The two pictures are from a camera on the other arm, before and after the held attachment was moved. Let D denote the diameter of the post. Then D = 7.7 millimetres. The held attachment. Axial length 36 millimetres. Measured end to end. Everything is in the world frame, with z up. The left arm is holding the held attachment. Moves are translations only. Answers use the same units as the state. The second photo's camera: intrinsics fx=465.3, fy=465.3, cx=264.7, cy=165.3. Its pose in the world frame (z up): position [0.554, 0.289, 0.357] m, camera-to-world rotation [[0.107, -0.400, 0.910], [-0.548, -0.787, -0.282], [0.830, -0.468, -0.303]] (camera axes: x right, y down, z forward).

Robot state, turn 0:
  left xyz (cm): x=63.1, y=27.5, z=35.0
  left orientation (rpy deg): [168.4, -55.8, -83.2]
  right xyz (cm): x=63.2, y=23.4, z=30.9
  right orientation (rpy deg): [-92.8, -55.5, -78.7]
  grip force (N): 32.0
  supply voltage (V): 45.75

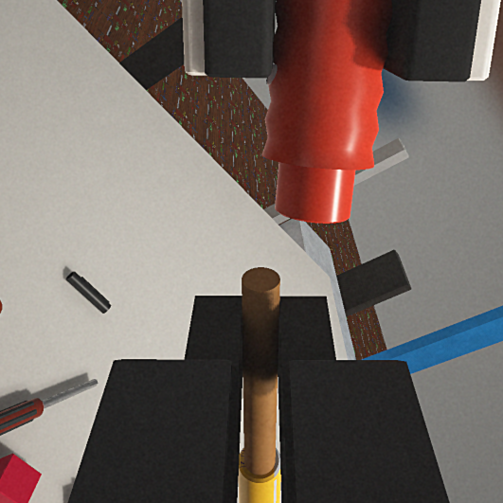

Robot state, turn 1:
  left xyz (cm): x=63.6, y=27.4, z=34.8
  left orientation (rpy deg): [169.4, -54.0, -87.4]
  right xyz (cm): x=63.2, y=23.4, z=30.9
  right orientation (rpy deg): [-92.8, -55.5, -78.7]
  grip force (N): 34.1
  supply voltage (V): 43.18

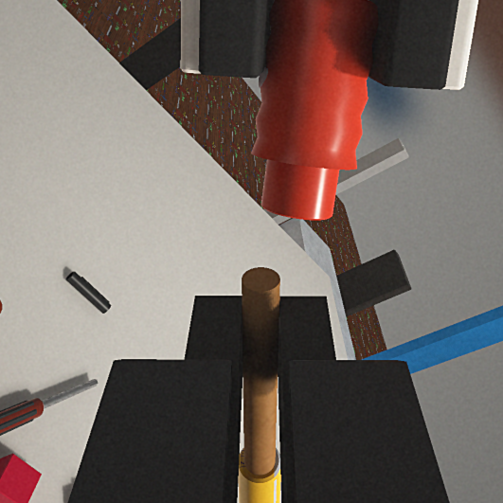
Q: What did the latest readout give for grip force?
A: 34.1 N
